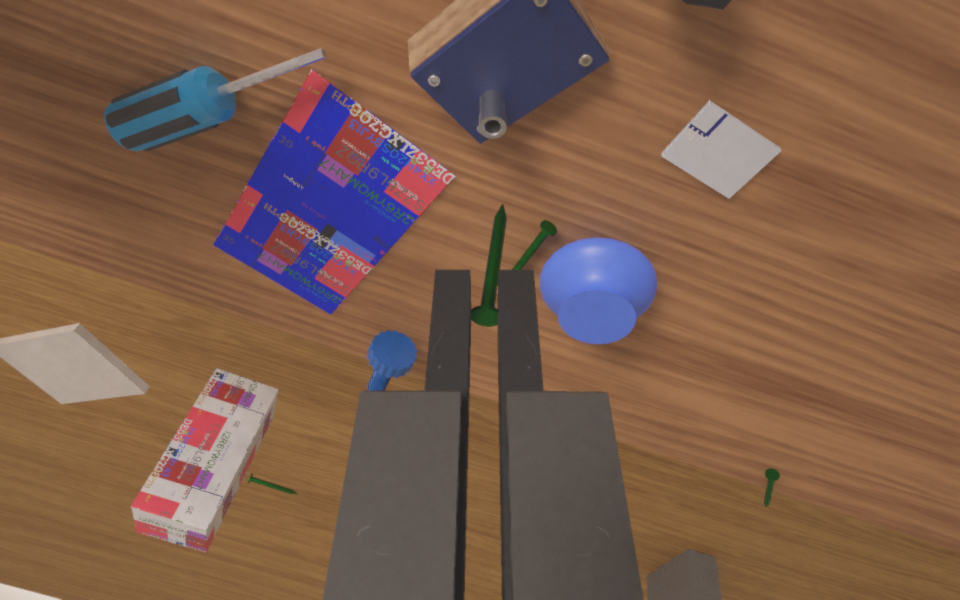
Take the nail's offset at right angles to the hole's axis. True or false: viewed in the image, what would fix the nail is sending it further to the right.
False
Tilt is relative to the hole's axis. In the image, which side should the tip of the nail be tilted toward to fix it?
Left
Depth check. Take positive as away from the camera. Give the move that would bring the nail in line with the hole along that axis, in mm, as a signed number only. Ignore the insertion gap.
+7
